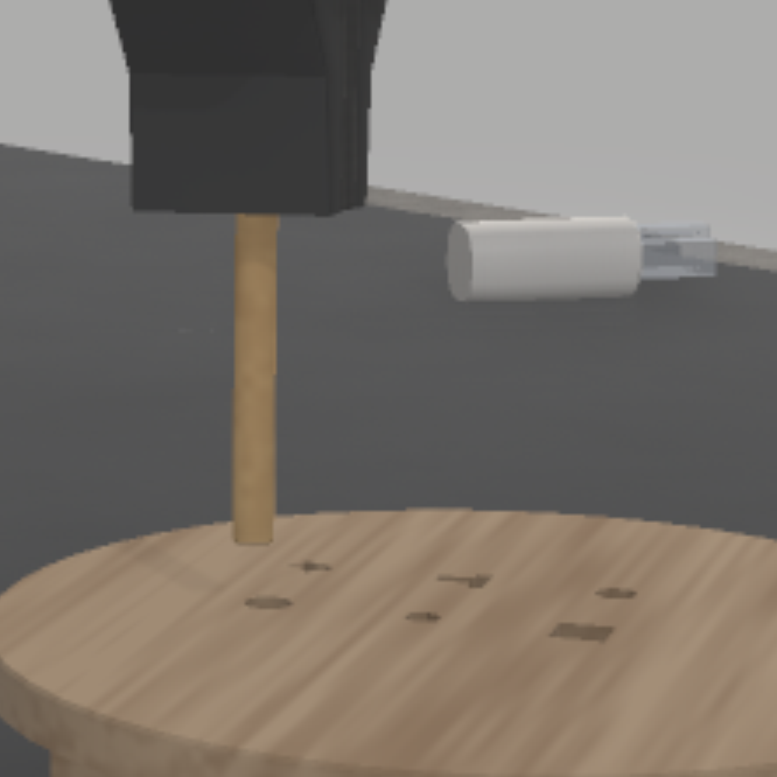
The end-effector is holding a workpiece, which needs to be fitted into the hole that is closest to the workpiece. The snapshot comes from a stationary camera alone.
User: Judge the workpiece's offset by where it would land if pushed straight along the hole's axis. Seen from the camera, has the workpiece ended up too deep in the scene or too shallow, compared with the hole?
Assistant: Too shallow
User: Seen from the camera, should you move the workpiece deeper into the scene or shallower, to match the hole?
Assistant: Deeper
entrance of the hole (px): (268, 602)
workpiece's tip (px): (252, 542)
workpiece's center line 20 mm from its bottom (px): (255, 340)
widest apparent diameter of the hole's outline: 48 px
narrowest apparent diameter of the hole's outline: 12 px
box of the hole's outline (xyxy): [244, 596, 291, 608]
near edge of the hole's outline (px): (268, 608)
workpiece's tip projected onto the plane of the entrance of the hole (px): (252, 612)
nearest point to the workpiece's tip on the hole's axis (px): (268, 533)
